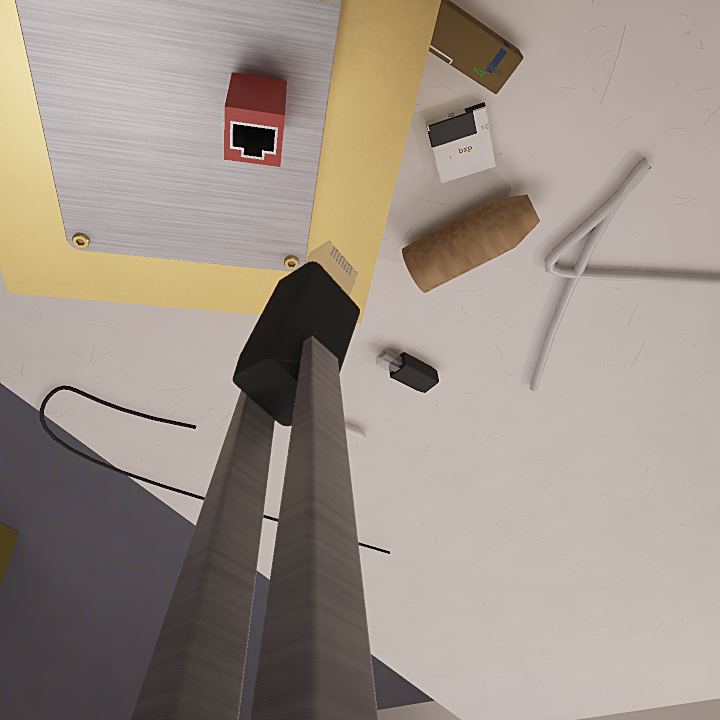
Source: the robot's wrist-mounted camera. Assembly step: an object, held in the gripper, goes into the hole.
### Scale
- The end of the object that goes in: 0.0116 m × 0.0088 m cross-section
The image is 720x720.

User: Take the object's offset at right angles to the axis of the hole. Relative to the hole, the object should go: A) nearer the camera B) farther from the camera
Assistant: A
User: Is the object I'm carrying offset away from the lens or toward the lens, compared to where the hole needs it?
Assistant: It's offset away from the lens.
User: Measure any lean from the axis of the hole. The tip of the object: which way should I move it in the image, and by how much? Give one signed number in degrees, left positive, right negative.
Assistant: 16°
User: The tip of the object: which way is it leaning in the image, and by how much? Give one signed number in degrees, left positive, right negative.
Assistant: -16°
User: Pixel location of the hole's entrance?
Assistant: [253, 138]
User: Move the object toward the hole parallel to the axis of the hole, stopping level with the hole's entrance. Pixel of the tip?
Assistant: [330, 176]
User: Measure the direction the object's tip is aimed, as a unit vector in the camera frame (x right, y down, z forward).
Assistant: [0.20, -0.67, 0.71]
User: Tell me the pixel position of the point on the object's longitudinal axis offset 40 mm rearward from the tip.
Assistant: [289, 367]
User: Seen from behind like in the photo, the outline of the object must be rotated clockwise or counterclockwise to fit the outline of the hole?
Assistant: counterclockwise
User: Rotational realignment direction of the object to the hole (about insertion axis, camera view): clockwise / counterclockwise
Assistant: counterclockwise
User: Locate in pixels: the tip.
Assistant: [334, 262]
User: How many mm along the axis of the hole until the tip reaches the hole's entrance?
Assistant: 41.7 mm
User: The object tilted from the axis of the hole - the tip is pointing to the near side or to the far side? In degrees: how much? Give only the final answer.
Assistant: Far side, 3°
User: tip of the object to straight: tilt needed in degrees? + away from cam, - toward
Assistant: -3°
